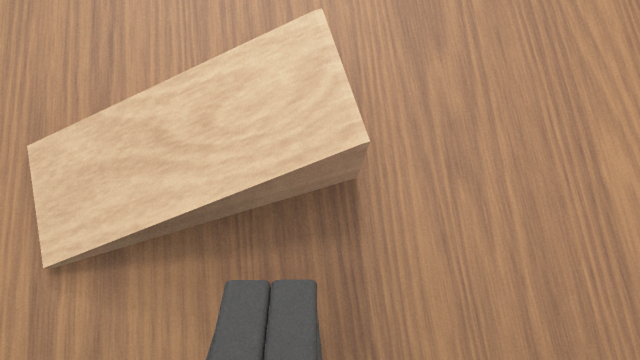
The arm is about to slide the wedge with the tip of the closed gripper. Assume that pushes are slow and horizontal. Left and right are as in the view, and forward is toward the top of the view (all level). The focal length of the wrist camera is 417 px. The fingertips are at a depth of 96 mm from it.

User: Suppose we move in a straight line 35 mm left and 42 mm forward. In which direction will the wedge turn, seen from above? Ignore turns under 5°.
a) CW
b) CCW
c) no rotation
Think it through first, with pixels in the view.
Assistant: The push goes from (273, 307) to (140, 136).
In the view, it goes mostly up.
The center of mass is at (227, 139). Projected to the push's height, it's at (224, 134).
The push's line passes left of the center of mass.
Pushing up, left of the center of mass, turns it clockwise.
Answer: a
